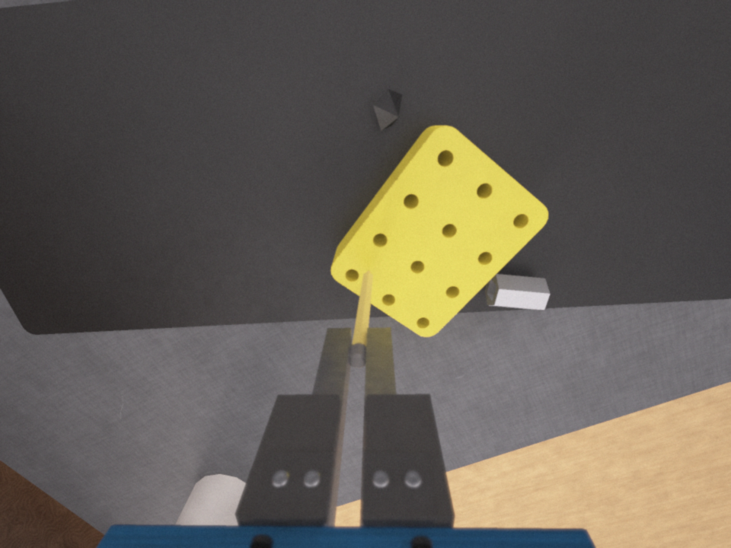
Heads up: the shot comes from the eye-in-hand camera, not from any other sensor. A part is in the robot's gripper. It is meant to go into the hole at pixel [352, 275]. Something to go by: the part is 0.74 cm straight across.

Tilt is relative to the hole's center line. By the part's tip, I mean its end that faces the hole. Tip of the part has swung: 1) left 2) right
2
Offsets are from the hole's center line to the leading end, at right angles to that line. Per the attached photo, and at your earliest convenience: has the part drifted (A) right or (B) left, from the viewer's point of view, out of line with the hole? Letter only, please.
A
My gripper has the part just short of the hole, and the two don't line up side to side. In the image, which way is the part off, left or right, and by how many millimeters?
Right, 11 mm
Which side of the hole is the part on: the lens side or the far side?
the lens side
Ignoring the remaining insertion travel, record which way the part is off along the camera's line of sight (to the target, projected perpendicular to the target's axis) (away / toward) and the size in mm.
Toward, 6 mm
